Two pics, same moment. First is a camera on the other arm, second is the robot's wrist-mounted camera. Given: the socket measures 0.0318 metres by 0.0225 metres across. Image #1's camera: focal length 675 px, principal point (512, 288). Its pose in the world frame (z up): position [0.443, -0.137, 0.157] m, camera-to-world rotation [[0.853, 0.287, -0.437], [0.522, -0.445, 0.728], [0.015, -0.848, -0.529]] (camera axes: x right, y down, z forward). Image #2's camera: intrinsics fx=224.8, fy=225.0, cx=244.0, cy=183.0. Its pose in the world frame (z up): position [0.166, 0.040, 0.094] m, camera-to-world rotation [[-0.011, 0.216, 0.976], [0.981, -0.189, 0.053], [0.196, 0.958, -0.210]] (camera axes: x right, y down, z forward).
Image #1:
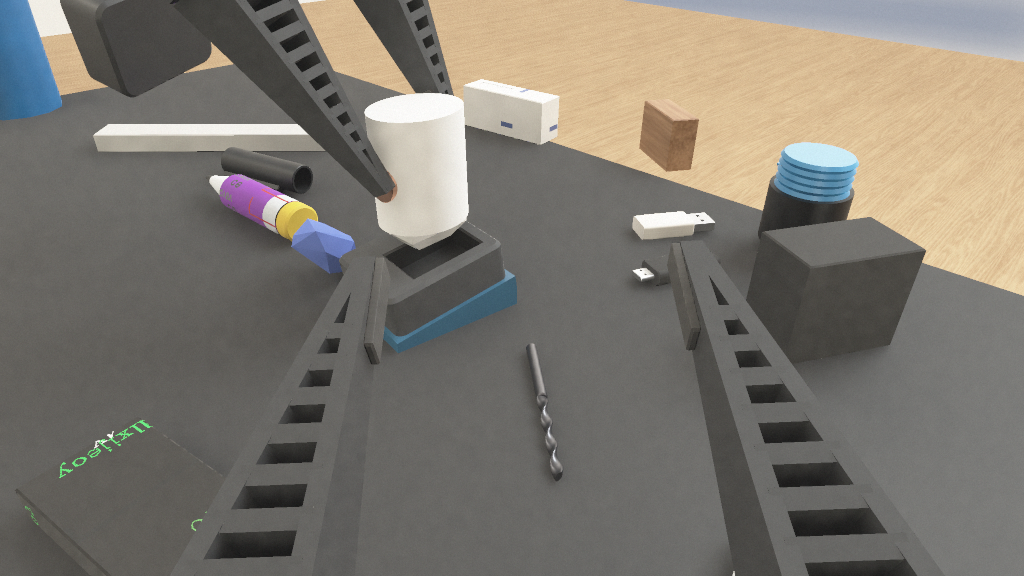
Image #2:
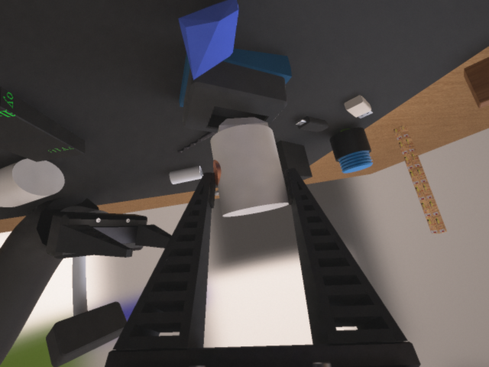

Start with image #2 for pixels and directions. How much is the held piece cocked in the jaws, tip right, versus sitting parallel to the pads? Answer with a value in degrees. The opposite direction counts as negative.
-8
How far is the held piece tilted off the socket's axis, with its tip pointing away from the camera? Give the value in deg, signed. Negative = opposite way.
-2
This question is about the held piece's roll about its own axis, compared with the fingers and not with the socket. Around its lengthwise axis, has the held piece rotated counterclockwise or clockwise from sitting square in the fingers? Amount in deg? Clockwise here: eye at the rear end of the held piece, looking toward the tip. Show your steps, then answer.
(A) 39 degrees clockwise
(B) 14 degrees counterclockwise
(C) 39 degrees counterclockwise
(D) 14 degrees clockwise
Across its tip, its midline runs from (225, 123) to (252, 122)
Square in the fingers, that would run from (225, 125) to (252, 120)
So it's rolled about 14° clockwise
Final answer: D
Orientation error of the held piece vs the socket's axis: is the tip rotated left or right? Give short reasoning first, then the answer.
Tip at (239, 122)
50 mm back along its center line: (255, 204)
If it were straight, that would be at (241, 205)
The difference has a component of 13.5 px right
At about 1.84 px/mm, that's 13.5 / 1.84 = 7.3 mm
Its rear end leans asin(7.3 / 50) = 8° that way, so its tip points left
Final answer: Left
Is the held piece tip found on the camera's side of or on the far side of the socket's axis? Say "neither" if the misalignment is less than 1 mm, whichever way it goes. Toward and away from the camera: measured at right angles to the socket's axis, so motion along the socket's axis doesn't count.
Camera's side
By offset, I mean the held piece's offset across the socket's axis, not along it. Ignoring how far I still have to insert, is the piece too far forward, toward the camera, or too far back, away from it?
It's too far forward.
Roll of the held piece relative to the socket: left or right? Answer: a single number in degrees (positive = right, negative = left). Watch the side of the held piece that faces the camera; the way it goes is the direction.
-9
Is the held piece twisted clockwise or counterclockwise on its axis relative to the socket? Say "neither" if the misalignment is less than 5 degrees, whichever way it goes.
Counterclockwise
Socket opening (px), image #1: (432, 248)
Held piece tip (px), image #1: (425, 238)
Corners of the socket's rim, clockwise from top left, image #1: (384, 254), (449, 221), (480, 242), (413, 278)
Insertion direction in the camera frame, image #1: [0.12, 0.78, 0.61]
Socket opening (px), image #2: (236, 122)
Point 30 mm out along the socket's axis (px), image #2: (237, 167)
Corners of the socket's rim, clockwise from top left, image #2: (215, 107), (267, 116), (252, 134), (207, 127)
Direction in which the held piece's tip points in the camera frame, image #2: [-0.18, -0.96, 0.23]
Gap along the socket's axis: 2.8 mm
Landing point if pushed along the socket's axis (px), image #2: (238, 118)
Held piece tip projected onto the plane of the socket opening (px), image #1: (427, 244)
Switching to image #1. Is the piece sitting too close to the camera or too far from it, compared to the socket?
Too far
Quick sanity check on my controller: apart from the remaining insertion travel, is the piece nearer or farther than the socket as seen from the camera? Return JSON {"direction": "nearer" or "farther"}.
{"direction": "farther"}
